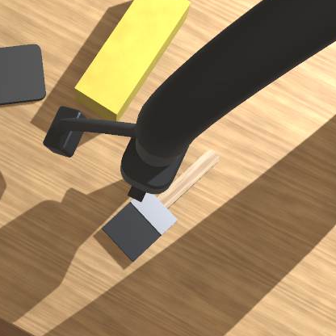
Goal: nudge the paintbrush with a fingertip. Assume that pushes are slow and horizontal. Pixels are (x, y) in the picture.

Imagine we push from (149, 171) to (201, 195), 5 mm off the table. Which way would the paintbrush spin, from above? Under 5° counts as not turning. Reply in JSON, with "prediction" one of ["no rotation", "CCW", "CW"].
{"prediction": "CW"}
